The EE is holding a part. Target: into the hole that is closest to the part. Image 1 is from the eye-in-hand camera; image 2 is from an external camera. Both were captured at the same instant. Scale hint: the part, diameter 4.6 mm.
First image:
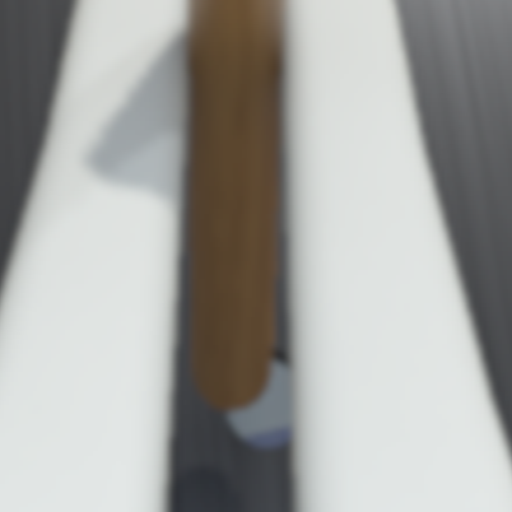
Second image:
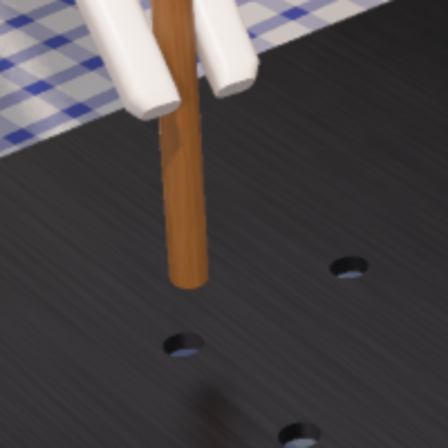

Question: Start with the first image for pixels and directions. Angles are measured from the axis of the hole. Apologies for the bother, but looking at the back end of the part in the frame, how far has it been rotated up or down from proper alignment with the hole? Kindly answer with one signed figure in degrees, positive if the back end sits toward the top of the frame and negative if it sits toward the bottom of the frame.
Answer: +8.7°
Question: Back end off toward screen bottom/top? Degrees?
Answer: Toward screen top, 8.7°
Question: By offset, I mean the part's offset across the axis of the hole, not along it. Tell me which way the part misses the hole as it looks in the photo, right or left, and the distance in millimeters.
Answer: Left, 2 millimeters
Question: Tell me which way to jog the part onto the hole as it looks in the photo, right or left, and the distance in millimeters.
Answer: Right, 2 millimeters
